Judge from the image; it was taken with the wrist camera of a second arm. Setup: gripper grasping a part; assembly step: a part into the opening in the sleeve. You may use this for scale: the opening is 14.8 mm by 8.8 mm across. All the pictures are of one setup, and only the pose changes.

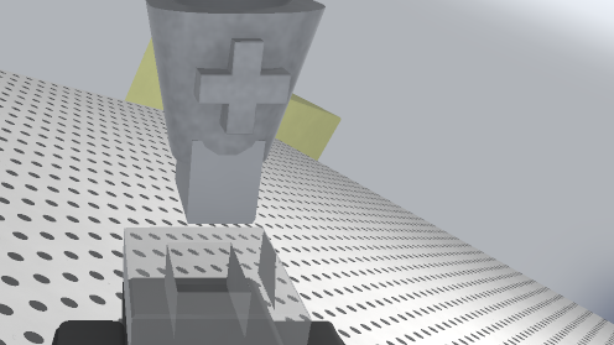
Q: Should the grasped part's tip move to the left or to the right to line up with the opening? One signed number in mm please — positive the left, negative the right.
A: 0.0
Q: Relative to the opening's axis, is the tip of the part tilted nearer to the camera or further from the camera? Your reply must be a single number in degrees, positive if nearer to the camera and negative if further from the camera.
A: 0.0
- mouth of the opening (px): [206, 265]

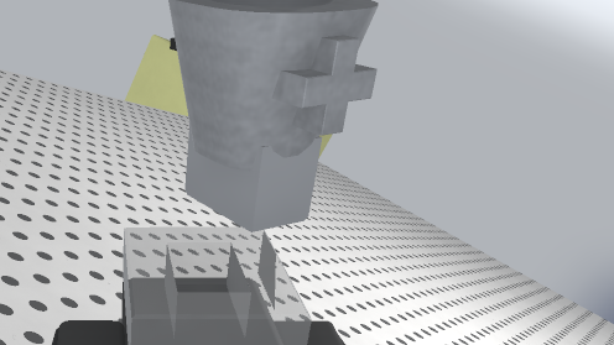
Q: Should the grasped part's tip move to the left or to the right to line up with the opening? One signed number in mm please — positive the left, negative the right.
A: 3.8
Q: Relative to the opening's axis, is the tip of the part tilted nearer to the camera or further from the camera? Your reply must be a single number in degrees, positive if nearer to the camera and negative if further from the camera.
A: -0.4
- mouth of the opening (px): [206, 265]

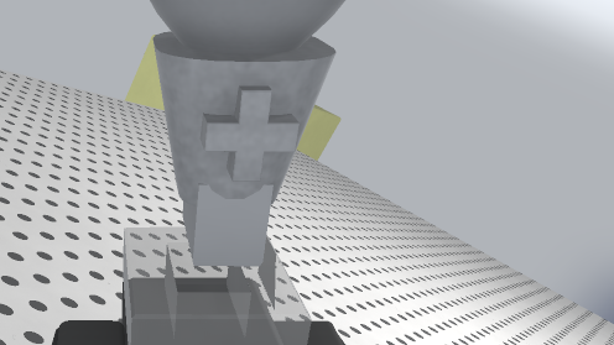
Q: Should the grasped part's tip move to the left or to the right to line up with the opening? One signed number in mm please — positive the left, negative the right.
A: 1.3
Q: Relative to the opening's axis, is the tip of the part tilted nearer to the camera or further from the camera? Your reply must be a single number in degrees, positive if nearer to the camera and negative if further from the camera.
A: 0.0
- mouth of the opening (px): [206, 265]

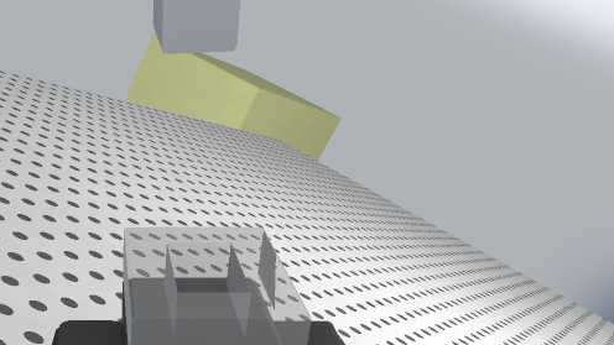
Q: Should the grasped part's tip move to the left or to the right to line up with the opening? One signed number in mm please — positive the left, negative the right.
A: -3.9
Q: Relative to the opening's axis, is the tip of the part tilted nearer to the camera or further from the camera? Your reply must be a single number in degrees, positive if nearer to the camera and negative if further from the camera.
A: -2.4
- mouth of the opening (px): [206, 265]

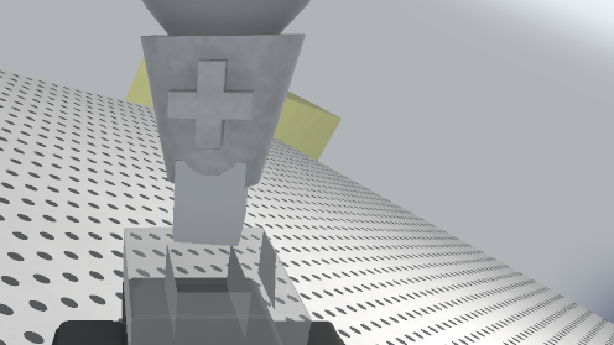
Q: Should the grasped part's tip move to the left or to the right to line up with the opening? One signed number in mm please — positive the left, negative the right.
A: 0.2
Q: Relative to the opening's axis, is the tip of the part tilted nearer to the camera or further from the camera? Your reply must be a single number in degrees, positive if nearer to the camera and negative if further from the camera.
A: 7.5
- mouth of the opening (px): [206, 265]

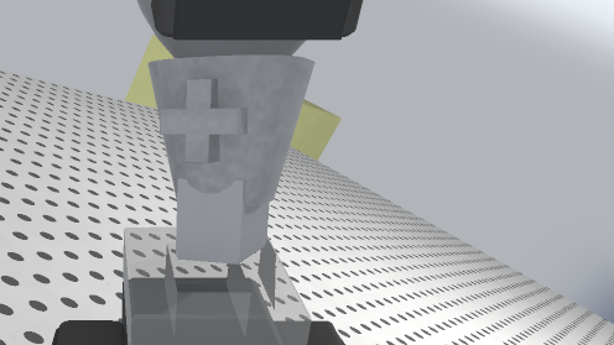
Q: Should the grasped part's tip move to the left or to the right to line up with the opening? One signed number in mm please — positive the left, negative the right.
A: 2.0
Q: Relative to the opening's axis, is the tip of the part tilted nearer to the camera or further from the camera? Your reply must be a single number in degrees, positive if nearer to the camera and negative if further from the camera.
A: 13.9
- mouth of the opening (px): [206, 265]

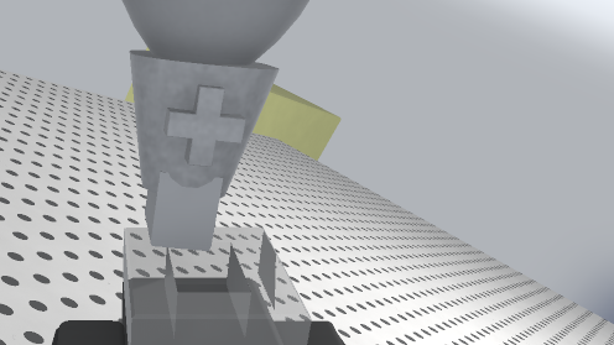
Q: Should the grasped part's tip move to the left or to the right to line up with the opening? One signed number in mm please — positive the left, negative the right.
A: -4.4
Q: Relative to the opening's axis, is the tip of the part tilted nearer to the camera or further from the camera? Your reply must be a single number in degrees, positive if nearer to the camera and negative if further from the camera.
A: 7.0
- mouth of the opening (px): [206, 265]

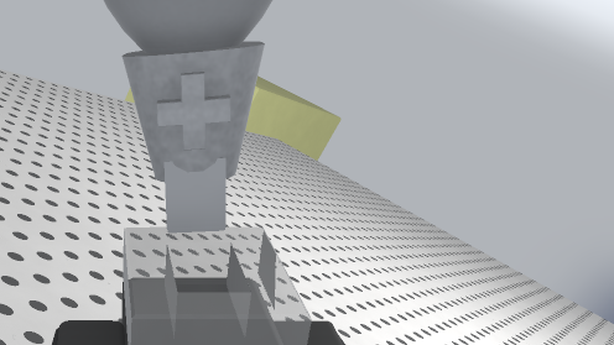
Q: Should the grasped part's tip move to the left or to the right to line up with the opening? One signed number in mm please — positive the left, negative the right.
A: -1.9
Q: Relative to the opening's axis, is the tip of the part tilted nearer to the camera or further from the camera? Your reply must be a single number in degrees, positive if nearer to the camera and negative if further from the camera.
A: 6.4
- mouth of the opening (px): [206, 265]
